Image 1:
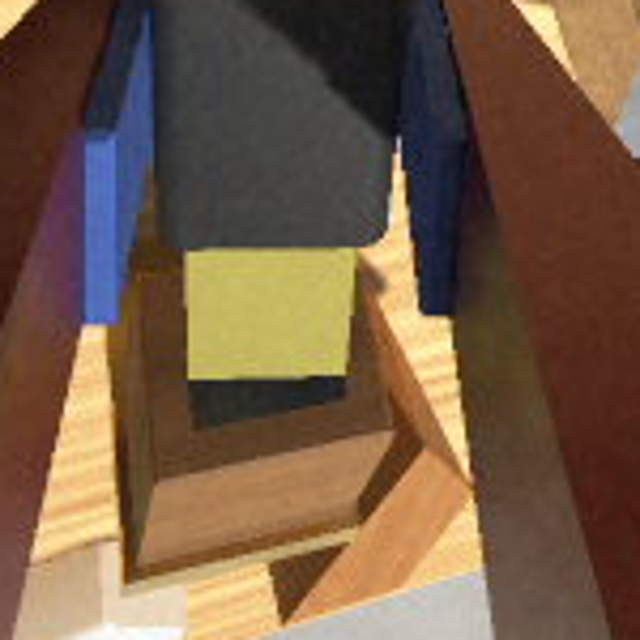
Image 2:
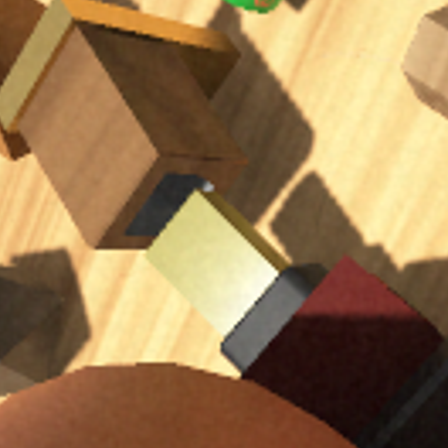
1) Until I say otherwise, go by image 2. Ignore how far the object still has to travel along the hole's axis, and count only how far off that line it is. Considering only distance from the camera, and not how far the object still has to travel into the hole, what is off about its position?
It is too far from the camera
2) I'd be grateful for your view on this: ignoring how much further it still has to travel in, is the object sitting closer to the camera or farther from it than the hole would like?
farther
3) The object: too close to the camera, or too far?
Too far
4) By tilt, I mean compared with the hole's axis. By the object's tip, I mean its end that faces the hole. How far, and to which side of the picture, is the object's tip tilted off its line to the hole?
12.3° to the left
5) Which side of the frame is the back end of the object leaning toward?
Right
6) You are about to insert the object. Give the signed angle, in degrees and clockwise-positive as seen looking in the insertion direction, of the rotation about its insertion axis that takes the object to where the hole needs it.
-11.9°
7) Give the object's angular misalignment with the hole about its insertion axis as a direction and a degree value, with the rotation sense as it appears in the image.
clockwise 11.9 deg
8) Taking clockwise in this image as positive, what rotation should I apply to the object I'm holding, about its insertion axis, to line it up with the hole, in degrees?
-11.9°
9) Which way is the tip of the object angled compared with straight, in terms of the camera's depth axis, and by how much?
Toward the camera, 9.9°
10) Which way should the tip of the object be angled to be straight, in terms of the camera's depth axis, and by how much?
Away from the camera, 9.9°
